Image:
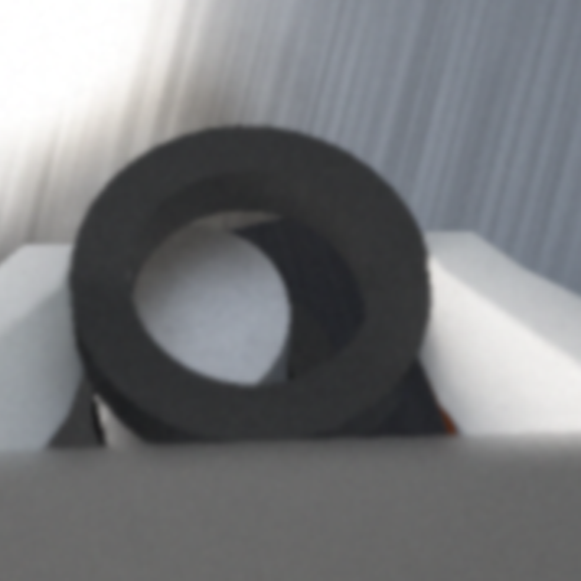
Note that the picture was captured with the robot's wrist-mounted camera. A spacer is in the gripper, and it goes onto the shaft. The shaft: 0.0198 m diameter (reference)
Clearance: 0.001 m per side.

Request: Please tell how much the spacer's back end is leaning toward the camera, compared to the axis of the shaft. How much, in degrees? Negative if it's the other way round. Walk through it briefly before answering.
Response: Leading end at (248, 310)
10 mm back along its center line: (253, 254)
If it were straight, that would be at (246, 256)
The difference has a component of 1.4 px away from the camera
At about 9.97 px/mm, that's 1.4 / 9.97 = 0.1 mm
Its back end leans asin(0.1 / 10) = 1° that way, so its leading end points toward the camera
Answer: -1
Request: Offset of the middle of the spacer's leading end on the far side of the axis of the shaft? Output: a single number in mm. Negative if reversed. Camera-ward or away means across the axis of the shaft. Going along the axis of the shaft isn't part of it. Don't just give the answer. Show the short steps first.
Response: Leading end at (248, 310), shaft at (184, 313)
Gap along the axis ≈ 2.5 mm
Pushed straight on, it lands at (248, 322)
Its miss has a component of 13.9 px toward the camera
Scale that way ≈ 9.46 px/mm
Offset = 13.9 / 9.46 = 1.5 mm
Answer: -1.5
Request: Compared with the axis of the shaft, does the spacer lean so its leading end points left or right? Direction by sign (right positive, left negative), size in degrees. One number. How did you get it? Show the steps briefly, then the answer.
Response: Leading end at (248, 310)
10 mm back along its center line: (253, 254)
If it were straight, that would be at (246, 256)
The difference has a component of 7.5 px right
At about 11.44 px/mm, that's 7.5 / 11.44 = 0.7 mm
Its back end leans asin(0.7 / 10) = 4° that way, so its leading end points left
Answer: -4
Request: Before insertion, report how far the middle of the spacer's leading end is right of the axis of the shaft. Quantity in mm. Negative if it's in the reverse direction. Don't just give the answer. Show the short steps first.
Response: Leading end at (248, 310), shaft at (184, 313)
Gap along the axis ≈ 2.5 mm
Pushed straight on, it lands at (248, 322)
Its miss has a component of 63.4 px right
Scale that way ≈ 10.58 px/mm
Offset = 63.4 / 10.58 = 6.0 mm
Answer: 6.0
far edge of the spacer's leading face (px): (235, 166)
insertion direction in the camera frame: [0.01, 0.58, 0.82]
